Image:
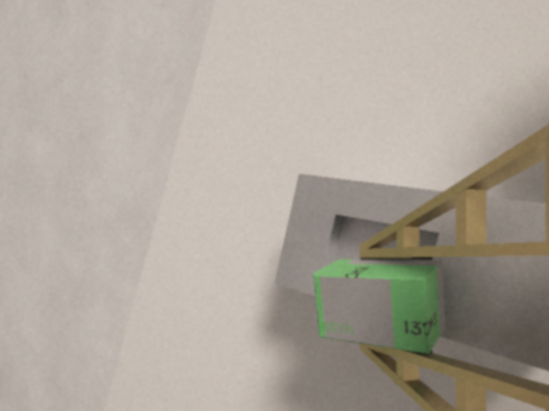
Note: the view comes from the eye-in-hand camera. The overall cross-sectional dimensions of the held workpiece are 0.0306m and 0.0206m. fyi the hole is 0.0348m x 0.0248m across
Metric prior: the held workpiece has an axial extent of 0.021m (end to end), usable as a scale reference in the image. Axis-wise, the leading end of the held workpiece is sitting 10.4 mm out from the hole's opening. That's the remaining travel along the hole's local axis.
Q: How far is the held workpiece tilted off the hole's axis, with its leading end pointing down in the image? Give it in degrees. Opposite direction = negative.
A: -13
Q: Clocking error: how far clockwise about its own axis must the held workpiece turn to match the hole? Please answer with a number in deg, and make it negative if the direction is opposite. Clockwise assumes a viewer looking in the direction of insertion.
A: 14
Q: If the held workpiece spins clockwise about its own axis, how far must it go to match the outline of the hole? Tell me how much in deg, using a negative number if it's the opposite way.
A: 14
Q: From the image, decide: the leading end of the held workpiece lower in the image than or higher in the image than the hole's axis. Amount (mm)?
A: 10.7 mm lower
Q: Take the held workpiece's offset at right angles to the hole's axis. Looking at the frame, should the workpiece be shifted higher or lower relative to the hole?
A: Higher
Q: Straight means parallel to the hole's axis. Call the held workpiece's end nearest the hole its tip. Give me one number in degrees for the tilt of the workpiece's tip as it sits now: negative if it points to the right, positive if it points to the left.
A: -4°
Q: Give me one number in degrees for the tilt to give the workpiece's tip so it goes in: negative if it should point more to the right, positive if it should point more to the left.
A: +4°
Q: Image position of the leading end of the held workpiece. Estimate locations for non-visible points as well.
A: (389, 290)
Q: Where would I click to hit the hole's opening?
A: (374, 257)
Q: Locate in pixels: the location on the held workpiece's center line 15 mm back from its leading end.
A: (372, 305)
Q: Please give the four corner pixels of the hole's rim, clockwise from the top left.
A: (335, 214), (439, 232), (418, 306), (320, 278)
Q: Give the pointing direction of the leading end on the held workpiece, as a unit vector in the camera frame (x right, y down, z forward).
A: [0.65, -0.22, 0.72]
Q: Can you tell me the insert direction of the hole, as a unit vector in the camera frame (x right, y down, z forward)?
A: [0.61, 0.00, 0.79]
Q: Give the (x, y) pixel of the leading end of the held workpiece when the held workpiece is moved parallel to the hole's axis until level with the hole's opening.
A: (397, 288)
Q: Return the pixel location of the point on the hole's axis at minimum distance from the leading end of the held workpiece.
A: (365, 257)
